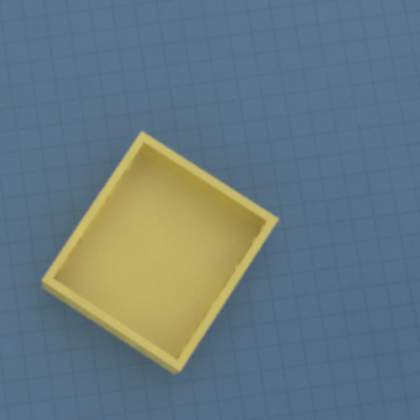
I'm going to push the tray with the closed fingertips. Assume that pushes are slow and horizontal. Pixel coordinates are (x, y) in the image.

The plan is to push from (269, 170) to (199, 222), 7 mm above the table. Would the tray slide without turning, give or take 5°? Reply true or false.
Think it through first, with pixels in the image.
In the image, it goes mostly left.
The center of mass is at (157, 254).
The push's line passes through the center of mass.
Pushing left, through the center of mass, slides it with almost no turn.
Answer: true
